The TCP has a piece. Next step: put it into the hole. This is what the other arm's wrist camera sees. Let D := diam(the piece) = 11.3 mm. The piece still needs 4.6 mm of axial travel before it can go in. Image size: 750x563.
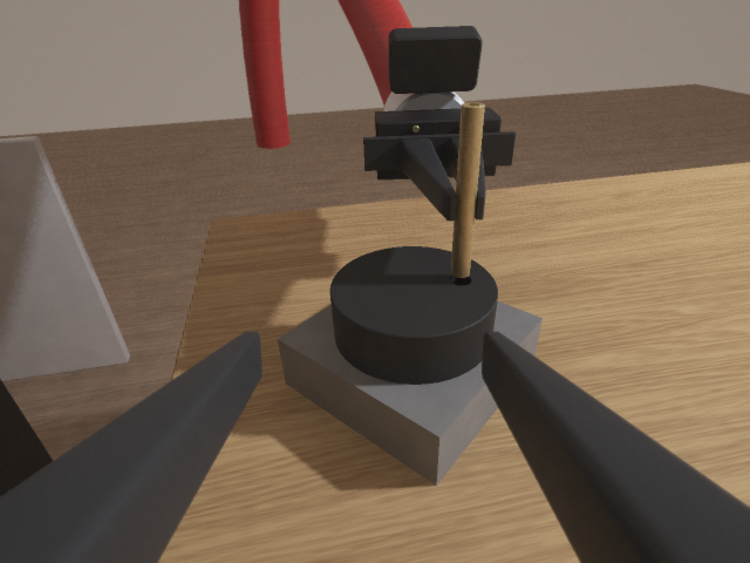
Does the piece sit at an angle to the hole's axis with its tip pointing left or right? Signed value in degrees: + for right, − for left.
0
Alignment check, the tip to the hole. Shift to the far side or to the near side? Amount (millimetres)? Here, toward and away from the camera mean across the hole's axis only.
0.2 mm to the near side
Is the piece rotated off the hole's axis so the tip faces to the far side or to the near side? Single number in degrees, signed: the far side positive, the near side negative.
0
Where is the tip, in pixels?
(460, 273)
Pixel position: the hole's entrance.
(460, 279)
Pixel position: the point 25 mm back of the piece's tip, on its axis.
(463, 235)
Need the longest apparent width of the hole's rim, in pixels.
21
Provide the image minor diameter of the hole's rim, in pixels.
11
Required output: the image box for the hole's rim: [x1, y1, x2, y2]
[449, 274, 471, 285]
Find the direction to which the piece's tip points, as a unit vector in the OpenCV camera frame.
[0.03, 0.84, 0.54]
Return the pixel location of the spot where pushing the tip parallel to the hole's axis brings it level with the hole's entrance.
(459, 279)
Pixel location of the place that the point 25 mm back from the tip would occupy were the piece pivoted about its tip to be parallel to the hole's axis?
(463, 235)
